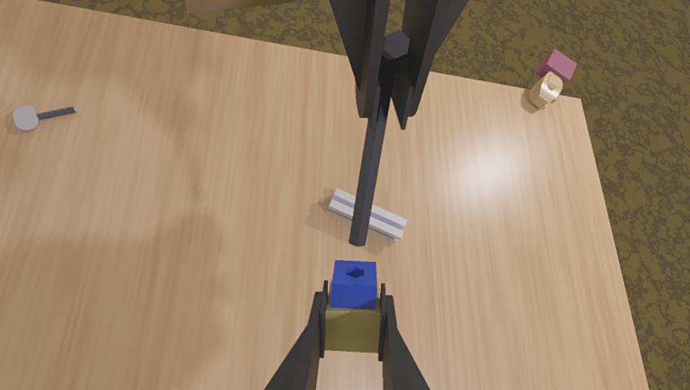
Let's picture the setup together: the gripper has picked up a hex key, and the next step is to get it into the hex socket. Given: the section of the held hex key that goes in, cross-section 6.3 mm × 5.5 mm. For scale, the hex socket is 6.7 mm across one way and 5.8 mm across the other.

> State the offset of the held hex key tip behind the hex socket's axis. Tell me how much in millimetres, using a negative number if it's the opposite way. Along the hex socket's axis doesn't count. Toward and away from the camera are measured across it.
6.5
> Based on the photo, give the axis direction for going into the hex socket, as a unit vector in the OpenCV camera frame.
[-0.03, 0.94, 0.34]
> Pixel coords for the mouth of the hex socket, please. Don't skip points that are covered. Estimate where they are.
[354, 272]
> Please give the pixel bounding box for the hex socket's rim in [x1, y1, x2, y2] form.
[345, 267, 364, 277]
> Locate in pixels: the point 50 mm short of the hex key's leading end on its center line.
[382, 87]
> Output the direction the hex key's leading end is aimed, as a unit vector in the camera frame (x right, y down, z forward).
[-0.14, 0.94, 0.31]
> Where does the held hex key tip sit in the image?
[356, 243]
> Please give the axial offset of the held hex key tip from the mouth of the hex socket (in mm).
7.0 mm
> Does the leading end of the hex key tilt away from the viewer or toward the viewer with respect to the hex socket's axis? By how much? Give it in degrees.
toward, 2 degrees
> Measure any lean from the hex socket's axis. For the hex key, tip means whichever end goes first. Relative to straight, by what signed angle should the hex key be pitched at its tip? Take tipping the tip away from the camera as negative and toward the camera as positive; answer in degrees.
-2°
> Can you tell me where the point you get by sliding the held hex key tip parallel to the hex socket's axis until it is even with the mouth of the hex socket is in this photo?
[355, 262]
